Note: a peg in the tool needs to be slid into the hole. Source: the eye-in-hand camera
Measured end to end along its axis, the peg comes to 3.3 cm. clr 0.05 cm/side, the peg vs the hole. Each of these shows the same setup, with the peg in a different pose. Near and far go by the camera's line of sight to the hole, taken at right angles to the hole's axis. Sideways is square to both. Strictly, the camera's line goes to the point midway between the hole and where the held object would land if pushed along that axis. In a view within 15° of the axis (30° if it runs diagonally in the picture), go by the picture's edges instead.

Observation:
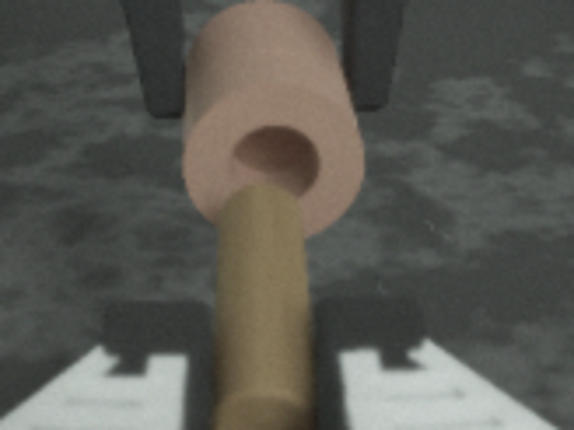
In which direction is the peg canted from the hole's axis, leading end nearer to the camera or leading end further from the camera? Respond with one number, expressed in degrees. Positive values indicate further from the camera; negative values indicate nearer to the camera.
0
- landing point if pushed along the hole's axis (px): (259, 200)

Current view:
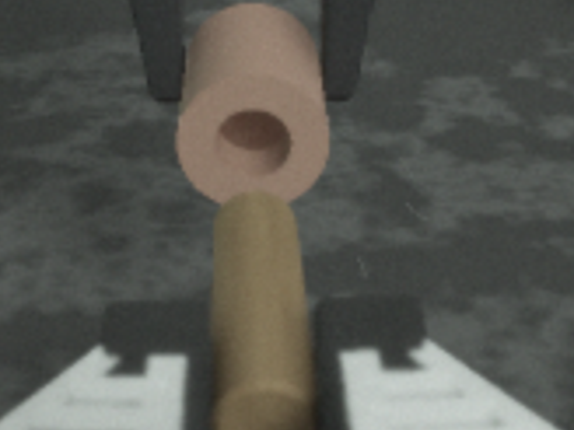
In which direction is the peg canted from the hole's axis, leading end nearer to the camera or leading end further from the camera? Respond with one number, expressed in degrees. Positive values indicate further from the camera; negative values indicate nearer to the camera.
+3
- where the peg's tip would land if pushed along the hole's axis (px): (253, 116)

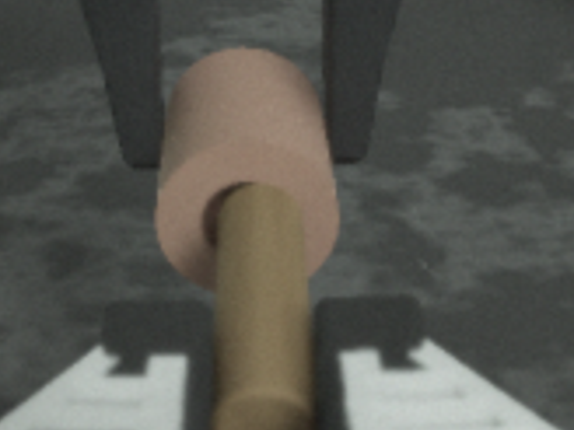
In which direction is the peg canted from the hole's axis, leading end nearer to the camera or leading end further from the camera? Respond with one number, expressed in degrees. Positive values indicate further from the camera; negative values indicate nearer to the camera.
0
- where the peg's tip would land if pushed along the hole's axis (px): (260, 216)

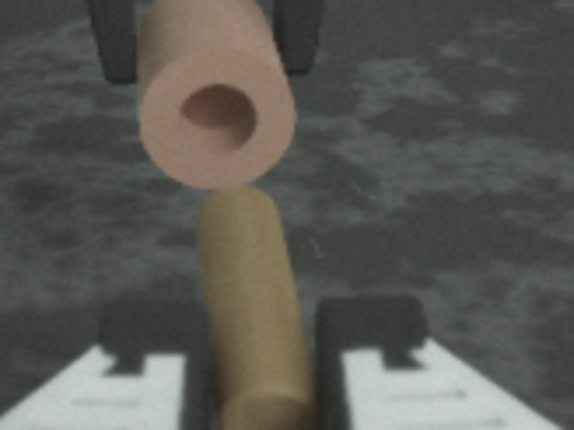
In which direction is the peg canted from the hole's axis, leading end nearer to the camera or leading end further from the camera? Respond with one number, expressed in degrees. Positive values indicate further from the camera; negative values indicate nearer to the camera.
0
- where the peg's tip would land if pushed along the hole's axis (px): (218, 119)

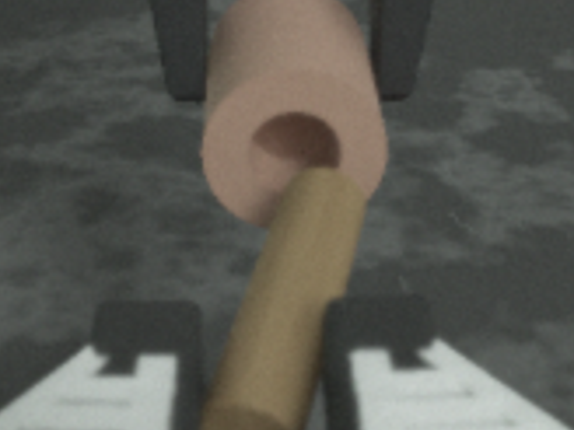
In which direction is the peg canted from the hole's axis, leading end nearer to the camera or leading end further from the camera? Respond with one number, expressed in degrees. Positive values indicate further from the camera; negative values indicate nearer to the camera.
-3
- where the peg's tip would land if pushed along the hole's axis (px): (324, 188)

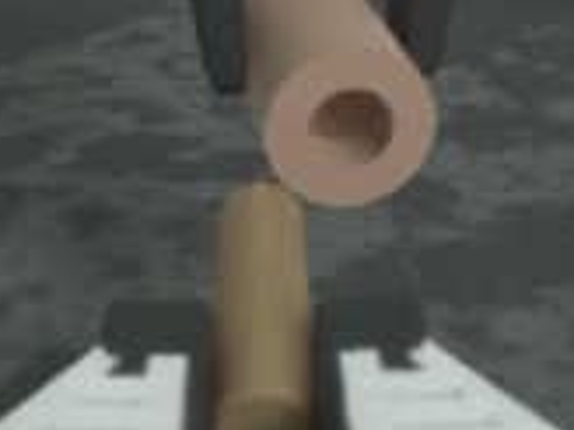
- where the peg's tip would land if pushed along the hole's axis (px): (251, 186)

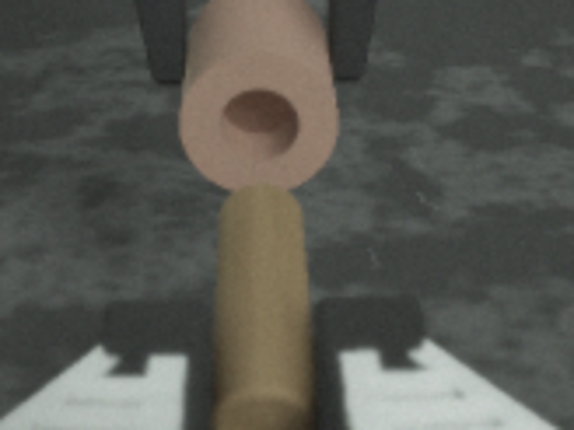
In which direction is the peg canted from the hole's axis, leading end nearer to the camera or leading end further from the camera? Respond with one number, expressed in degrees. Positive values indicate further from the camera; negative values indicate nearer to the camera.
0
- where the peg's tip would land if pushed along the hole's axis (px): (259, 125)
